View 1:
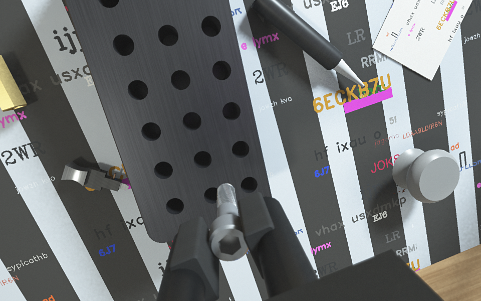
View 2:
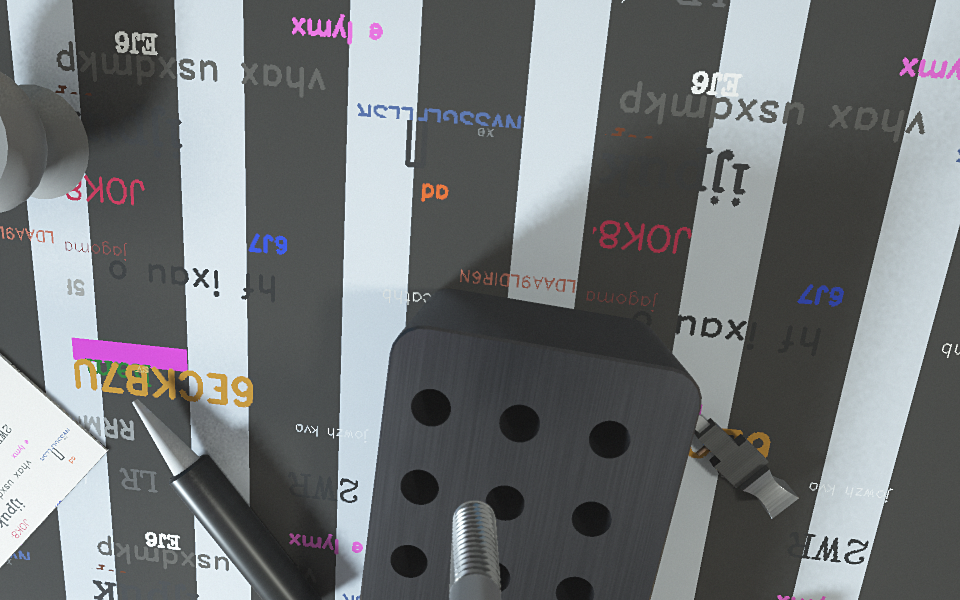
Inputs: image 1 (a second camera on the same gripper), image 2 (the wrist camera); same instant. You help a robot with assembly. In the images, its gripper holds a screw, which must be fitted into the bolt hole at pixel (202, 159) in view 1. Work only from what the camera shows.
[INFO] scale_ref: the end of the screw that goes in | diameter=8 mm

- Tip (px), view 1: (225, 191)
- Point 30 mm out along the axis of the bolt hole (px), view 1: (205, 177)
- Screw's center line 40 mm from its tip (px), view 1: (229, 243)
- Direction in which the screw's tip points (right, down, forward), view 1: [-0.08, -0.25, 0.97]
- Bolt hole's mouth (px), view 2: (504, 503)
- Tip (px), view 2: (474, 518)
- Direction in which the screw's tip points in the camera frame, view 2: [-0.02, -0.22, 0.98]
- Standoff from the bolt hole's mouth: 23 mm
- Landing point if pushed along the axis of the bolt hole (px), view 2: (483, 456)
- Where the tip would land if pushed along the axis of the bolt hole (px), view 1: (220, 175)

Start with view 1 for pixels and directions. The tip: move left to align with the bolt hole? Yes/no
Yes

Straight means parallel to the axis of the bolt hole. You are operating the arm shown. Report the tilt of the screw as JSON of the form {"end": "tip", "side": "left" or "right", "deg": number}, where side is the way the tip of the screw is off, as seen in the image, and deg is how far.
{"end": "tip", "side": "right", "deg": 6}

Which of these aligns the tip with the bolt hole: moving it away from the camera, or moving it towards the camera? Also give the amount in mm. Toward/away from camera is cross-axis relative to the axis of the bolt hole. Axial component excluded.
Towards, 11 mm

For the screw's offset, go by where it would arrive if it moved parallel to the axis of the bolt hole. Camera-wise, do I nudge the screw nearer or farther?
nearer

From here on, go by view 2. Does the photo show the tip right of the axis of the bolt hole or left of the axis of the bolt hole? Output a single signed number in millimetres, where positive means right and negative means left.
-6

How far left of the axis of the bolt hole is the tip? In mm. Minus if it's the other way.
+6
